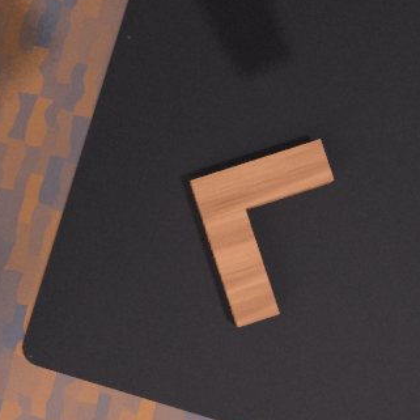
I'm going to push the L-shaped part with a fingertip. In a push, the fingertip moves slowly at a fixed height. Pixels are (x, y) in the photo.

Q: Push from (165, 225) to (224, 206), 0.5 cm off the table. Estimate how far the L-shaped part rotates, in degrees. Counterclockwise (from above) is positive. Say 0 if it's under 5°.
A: -13
